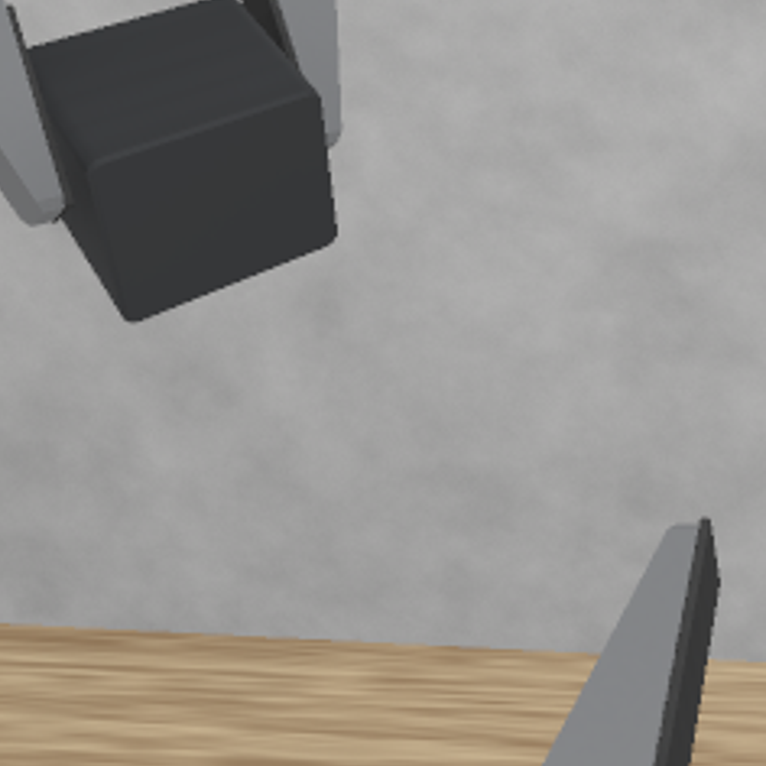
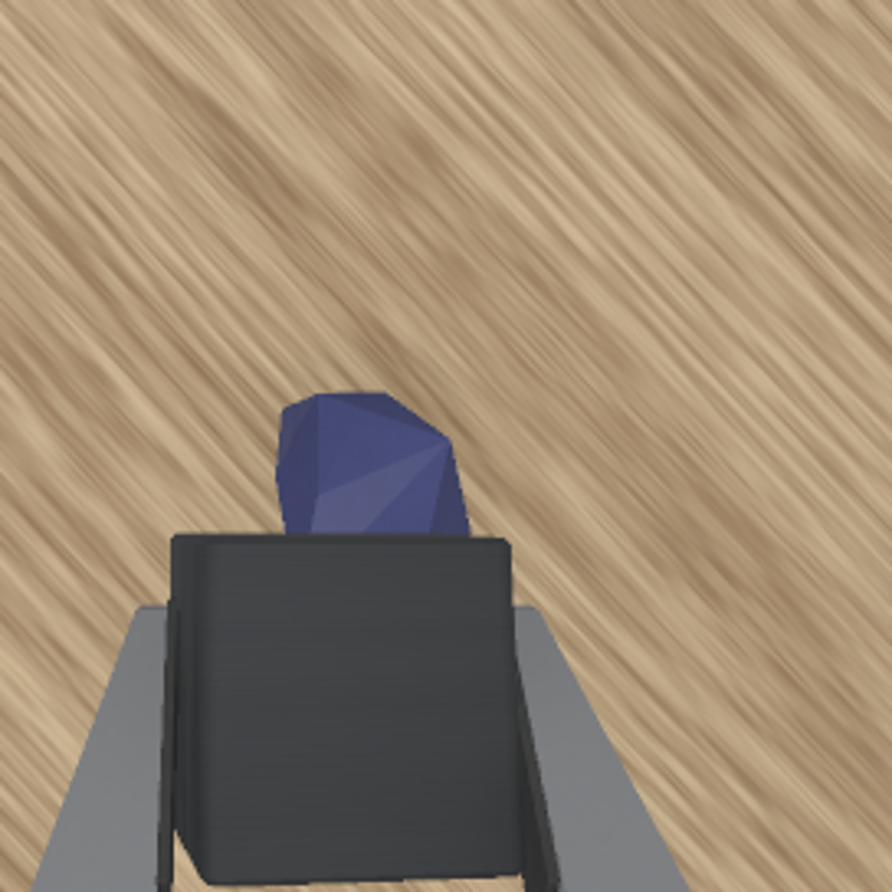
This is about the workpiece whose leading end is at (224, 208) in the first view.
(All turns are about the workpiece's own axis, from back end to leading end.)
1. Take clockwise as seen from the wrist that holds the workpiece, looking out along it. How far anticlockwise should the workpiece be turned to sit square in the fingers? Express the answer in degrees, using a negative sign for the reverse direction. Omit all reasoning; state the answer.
8
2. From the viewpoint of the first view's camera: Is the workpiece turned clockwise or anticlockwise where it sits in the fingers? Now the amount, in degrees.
8° anticlockwise
